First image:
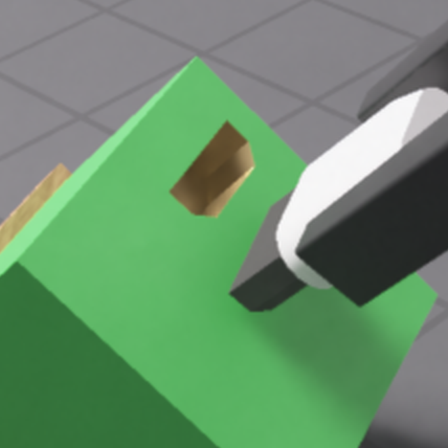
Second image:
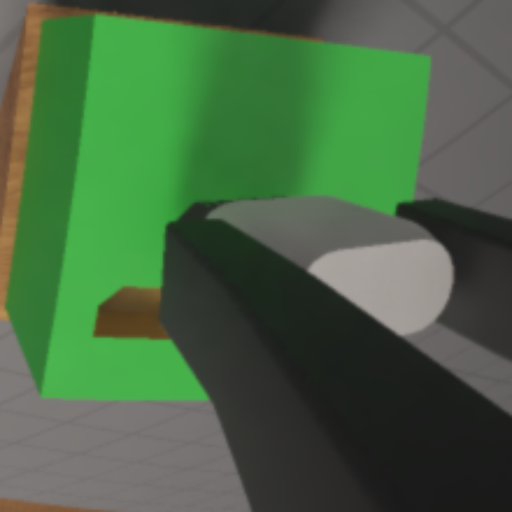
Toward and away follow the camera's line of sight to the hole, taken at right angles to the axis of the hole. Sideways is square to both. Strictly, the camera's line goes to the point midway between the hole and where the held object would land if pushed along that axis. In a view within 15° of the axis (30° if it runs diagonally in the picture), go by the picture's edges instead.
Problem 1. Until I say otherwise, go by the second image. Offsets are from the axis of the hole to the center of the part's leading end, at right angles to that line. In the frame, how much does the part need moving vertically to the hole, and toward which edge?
13.8 mm, toward the bottom edge
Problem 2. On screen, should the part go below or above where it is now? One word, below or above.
below
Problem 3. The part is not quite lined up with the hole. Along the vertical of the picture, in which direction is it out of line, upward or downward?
Upward
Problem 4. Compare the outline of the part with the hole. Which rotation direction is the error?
Counterclockwise
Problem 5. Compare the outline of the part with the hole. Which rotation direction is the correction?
Clockwise
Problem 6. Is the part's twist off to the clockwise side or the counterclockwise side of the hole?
counterclockwise
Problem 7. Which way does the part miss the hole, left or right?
right
